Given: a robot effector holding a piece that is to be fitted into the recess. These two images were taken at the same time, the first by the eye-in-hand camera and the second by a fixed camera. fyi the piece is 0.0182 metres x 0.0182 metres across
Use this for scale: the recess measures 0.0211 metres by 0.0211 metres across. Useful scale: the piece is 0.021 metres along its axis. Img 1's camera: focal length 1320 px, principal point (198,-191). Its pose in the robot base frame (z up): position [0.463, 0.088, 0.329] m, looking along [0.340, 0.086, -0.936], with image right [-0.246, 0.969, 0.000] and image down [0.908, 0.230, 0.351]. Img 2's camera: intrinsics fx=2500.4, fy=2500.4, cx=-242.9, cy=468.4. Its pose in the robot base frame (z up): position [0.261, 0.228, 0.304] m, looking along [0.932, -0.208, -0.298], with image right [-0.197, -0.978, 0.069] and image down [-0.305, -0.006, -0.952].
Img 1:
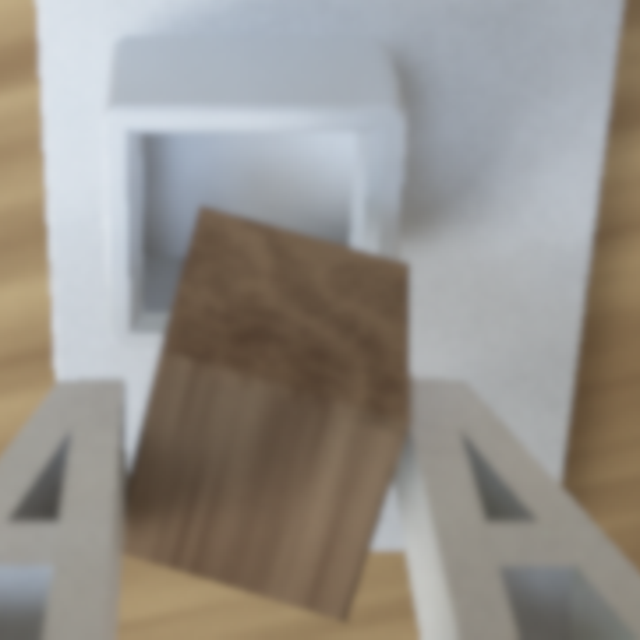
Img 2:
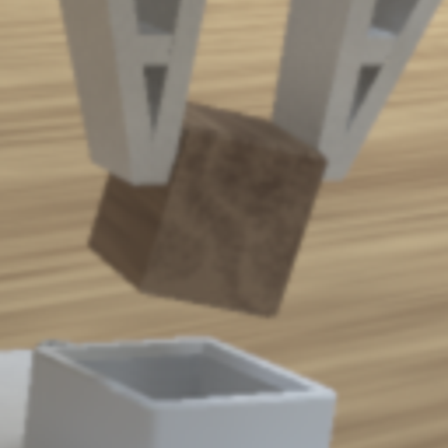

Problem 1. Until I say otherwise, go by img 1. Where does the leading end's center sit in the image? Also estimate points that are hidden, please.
(279,318)
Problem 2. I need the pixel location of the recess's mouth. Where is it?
(253,234)
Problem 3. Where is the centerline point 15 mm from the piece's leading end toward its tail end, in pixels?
(261,440)
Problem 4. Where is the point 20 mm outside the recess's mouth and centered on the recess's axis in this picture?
(262,397)
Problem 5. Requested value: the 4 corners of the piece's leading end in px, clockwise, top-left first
(206,208), (400,263), (350,424), (165,370)
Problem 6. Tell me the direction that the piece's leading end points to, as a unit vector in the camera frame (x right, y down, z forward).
[0.15, -0.25, 0.96]
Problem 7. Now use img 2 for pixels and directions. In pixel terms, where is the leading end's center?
(178,284)
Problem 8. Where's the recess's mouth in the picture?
(182,369)
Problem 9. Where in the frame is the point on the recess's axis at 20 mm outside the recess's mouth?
(201,210)
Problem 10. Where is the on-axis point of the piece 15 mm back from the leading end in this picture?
(216,166)
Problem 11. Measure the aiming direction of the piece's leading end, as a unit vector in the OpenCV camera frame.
[-0.25, 0.92, 0.32]
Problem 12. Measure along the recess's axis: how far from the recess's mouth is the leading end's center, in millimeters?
10.8 mm
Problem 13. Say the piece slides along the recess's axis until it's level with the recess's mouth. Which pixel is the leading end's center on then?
(168,369)
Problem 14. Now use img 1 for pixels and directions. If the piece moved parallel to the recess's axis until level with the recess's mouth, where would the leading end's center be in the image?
(273,237)
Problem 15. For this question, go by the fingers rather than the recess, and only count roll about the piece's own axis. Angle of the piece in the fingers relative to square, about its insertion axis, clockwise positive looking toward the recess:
+13°
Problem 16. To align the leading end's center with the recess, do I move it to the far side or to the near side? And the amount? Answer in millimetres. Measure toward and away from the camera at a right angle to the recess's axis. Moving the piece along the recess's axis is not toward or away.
near side, 0.4 mm
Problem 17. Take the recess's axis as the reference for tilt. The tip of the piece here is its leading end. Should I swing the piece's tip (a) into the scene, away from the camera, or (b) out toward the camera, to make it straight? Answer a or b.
b
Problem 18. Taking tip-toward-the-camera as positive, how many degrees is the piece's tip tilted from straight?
-7 degrees
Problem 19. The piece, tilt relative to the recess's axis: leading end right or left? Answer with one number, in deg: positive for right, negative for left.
8
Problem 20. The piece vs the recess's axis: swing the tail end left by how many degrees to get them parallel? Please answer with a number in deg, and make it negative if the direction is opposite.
-8
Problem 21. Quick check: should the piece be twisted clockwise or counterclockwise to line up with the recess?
counterclockwise
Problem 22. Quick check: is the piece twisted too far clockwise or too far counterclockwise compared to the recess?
clockwise
